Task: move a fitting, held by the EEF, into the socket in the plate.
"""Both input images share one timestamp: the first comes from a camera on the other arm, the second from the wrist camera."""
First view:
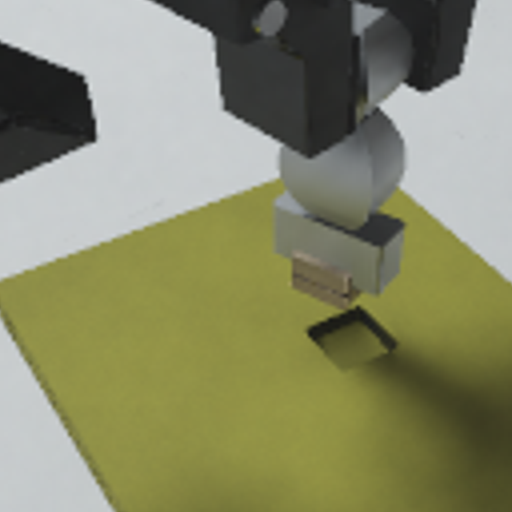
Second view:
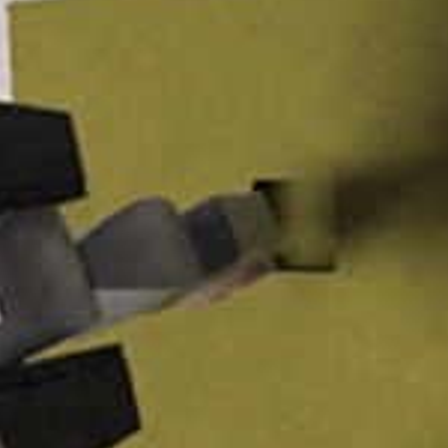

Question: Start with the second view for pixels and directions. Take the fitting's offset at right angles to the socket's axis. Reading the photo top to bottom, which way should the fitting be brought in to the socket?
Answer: Toward the top

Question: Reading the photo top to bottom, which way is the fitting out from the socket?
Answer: Toward the bottom

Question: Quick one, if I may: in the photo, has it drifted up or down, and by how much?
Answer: Down, 1.1 mm

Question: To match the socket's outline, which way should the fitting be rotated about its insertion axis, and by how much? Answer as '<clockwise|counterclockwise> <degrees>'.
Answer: clockwise 25

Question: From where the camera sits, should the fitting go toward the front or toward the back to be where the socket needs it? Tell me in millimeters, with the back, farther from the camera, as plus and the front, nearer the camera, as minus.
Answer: -4.3 mm

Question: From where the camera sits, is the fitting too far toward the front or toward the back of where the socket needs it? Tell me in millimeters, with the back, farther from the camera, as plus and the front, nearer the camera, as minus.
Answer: +4.3 mm

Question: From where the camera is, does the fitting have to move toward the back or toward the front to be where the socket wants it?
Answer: front

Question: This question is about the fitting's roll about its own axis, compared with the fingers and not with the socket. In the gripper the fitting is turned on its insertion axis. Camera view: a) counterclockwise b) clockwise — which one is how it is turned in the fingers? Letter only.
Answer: a

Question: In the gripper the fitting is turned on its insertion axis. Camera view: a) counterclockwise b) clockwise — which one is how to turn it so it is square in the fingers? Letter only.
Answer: b

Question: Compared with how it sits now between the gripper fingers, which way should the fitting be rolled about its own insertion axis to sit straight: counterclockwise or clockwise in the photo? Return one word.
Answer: clockwise
